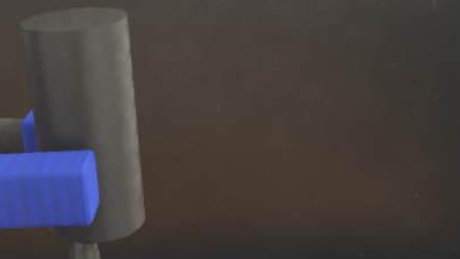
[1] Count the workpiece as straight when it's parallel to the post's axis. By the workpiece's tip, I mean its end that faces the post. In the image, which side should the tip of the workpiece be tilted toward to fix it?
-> Left

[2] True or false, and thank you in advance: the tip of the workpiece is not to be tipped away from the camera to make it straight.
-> True

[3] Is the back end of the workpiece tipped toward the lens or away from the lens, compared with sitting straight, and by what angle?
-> Toward the lens, 1.8°

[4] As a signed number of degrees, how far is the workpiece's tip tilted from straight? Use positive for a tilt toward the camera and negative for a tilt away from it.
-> -1.8°

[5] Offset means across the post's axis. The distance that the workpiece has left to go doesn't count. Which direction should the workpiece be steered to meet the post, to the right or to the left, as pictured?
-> It should be steered to the left.

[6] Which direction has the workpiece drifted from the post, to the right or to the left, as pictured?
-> It has drifted to the right.

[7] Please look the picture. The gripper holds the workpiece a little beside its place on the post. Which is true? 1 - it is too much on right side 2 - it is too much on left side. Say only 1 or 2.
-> 1
